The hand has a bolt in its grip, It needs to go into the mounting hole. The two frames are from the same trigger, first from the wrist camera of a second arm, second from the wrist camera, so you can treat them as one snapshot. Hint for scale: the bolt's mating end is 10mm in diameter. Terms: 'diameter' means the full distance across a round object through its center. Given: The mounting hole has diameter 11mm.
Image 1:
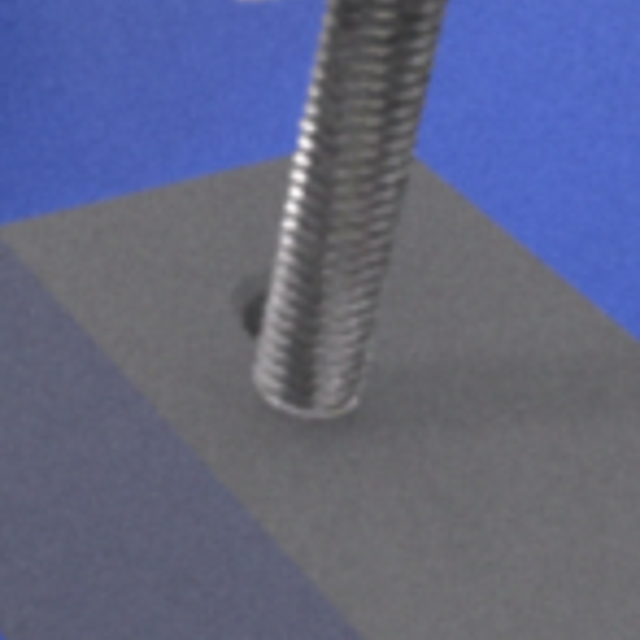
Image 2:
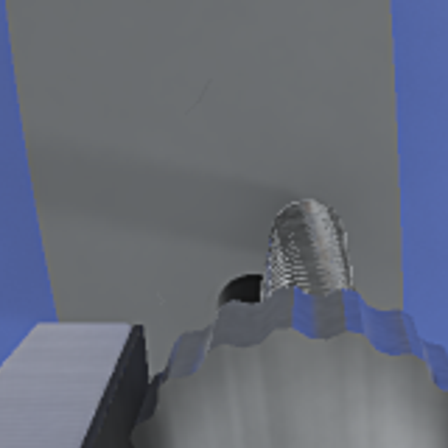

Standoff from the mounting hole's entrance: 2.3 mm
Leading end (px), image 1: (306, 386)
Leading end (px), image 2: (307, 234)
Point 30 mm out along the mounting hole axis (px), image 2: (235, 426)
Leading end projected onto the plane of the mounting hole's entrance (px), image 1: (301, 407)
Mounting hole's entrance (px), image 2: (253, 314)
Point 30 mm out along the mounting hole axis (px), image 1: (354, 44)
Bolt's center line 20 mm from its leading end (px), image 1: (344, 204)

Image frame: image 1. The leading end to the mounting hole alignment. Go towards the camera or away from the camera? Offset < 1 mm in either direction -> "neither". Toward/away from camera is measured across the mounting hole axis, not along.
Away

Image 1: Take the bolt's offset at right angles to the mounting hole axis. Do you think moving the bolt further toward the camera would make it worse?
Yes

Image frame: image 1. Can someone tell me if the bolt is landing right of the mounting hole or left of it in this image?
It's landing right of it.

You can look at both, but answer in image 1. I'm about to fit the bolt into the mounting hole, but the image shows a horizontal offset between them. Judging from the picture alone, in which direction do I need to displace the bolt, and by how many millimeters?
Left, 2.0 mm.
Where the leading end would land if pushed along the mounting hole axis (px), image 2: (307, 229)
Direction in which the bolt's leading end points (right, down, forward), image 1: [-0.11, 0.86, 0.50]
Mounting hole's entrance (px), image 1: (299, 311)

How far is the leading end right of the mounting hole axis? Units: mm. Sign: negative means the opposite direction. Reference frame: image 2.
6.2
